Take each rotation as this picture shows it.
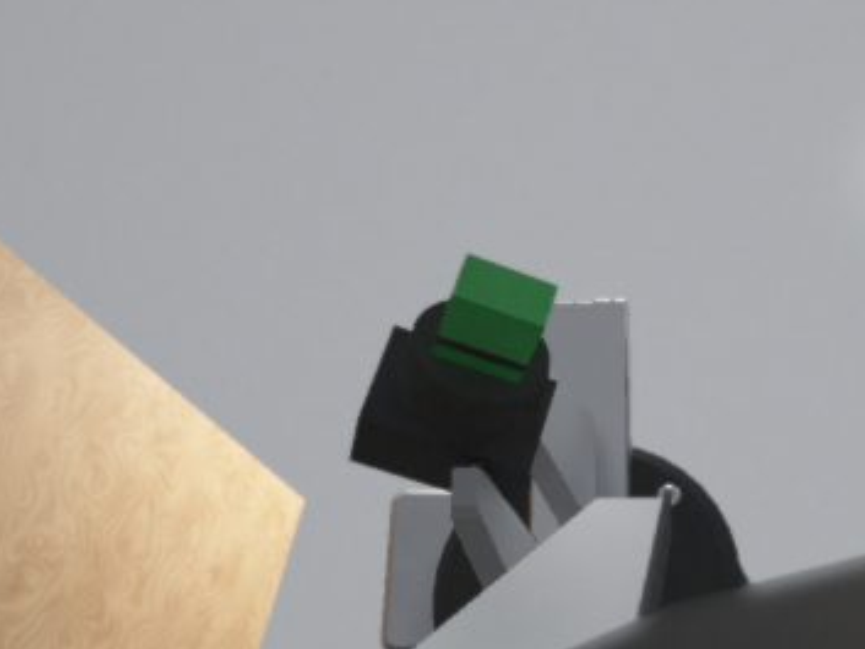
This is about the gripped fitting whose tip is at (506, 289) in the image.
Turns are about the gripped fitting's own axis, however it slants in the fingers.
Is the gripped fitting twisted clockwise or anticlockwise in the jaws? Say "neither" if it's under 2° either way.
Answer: clockwise

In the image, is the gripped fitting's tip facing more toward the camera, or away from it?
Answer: toward
